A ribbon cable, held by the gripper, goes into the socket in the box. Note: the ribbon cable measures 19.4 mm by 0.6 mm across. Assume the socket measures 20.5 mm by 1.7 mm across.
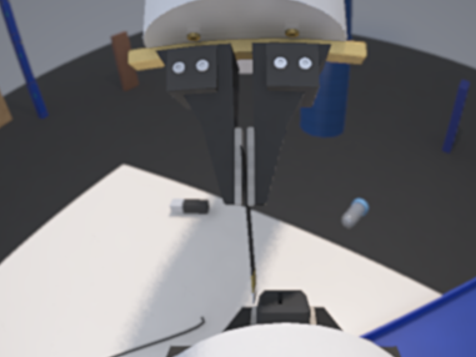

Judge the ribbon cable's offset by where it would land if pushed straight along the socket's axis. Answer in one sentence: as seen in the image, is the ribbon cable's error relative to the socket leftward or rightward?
Its error is leftward.
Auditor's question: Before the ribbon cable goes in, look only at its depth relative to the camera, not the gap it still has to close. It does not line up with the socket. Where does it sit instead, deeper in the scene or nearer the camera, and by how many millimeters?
Nearer the camera, 4 mm
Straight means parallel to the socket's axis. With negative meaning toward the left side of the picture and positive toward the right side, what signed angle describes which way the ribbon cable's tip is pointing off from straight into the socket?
+3°
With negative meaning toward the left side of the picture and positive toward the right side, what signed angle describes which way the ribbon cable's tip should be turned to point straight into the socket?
-3°
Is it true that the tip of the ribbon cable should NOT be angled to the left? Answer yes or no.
no
